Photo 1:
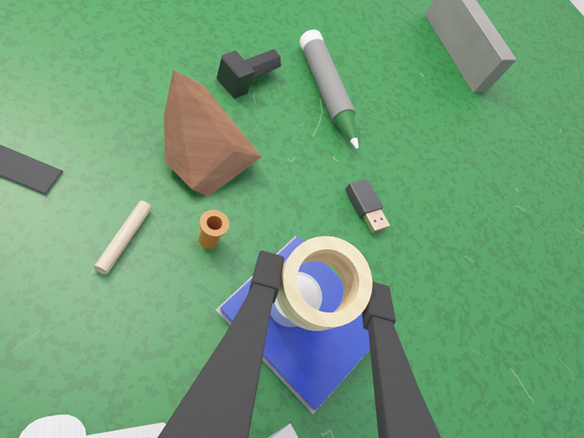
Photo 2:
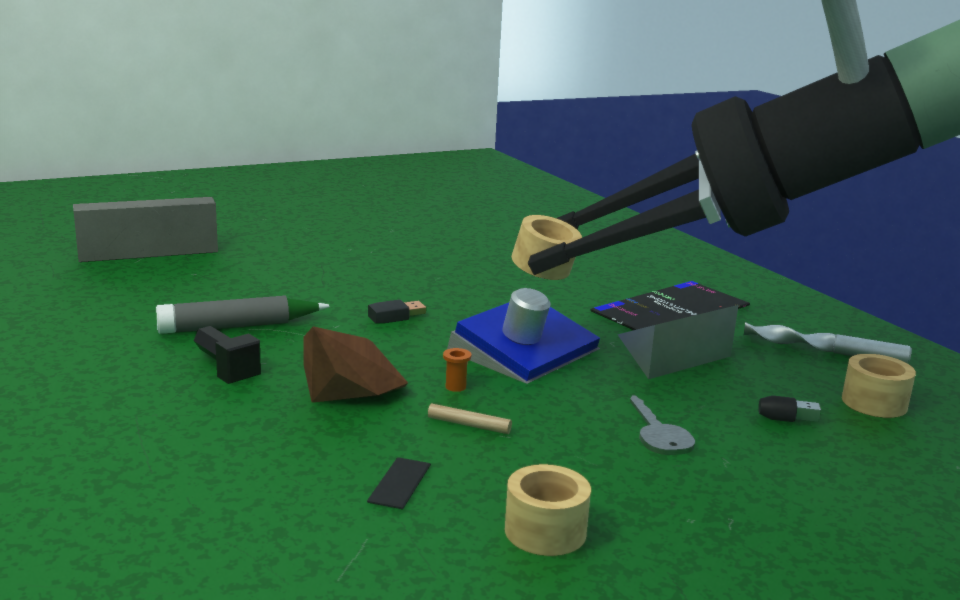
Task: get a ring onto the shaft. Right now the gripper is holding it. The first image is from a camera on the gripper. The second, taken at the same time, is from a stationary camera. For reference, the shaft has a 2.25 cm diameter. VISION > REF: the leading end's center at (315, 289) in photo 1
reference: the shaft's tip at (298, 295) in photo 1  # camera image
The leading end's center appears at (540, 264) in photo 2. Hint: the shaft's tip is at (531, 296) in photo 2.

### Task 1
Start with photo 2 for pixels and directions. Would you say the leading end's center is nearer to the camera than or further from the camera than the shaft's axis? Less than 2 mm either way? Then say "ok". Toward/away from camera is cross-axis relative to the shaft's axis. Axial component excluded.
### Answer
further
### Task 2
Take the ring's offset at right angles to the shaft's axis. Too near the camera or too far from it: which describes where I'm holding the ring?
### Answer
Too far from it.
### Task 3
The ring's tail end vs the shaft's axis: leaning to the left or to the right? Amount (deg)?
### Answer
right, 3 degrees
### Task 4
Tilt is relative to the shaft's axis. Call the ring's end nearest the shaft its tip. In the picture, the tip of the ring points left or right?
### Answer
left
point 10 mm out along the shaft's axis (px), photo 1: (302, 290)
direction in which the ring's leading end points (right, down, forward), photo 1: [-0.17, 0.29, 0.94]
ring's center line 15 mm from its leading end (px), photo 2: (548, 240)
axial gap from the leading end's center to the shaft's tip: 18.8 mm
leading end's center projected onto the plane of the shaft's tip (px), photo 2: (532, 293)
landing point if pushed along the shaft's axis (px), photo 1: (307, 297)
